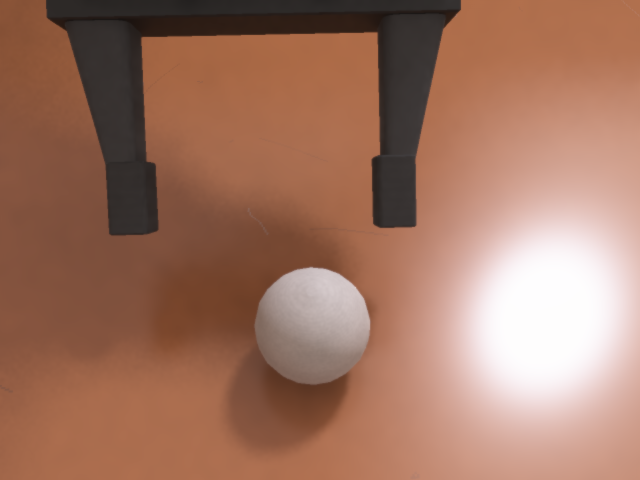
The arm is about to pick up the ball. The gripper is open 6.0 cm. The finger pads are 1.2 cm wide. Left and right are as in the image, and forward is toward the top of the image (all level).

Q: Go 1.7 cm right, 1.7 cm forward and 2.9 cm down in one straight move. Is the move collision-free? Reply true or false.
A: false
